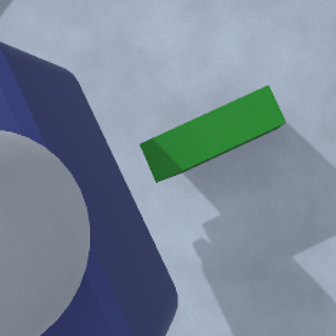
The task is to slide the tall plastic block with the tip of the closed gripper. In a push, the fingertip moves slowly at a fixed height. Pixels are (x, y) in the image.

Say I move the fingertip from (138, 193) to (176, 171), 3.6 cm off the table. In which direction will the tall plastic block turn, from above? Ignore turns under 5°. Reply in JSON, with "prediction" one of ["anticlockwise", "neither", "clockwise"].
{"prediction": "neither"}
